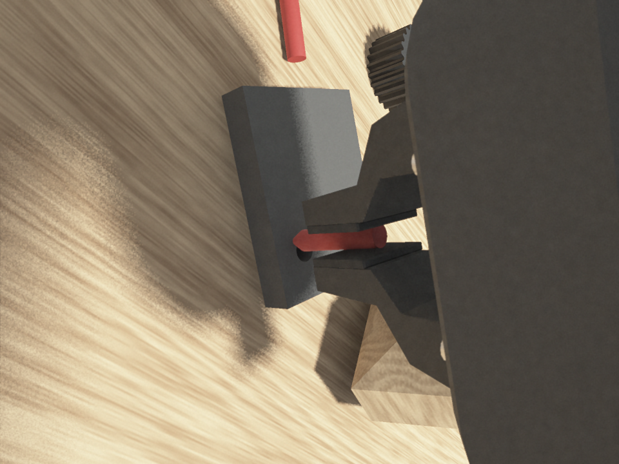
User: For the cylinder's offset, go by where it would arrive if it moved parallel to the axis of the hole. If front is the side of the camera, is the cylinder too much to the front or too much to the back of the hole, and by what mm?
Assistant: Too much to the front, 4 mm.
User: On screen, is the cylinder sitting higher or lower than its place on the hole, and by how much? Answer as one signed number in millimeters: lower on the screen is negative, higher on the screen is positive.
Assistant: +3 mm
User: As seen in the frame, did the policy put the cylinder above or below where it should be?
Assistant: Above
